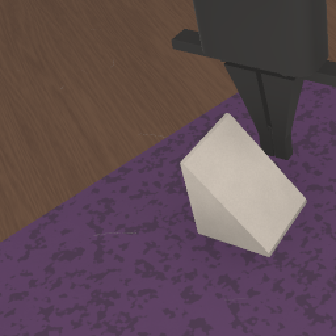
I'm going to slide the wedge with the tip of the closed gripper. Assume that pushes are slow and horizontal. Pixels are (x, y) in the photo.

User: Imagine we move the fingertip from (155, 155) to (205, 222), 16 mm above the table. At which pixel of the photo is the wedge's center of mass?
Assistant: (238, 191)

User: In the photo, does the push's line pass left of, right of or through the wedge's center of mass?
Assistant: Left of it

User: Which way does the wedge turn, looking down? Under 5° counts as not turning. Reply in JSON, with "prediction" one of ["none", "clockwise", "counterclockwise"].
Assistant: {"prediction": "counterclockwise"}
